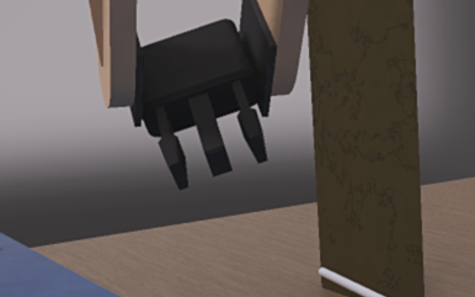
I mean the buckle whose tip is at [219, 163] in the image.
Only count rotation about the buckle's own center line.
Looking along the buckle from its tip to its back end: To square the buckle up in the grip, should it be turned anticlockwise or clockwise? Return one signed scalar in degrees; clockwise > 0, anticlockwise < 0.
19
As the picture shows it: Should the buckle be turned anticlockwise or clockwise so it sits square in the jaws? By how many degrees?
clockwise, 19°
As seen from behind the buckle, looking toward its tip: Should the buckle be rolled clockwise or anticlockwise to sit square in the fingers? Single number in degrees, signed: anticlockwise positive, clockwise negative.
19
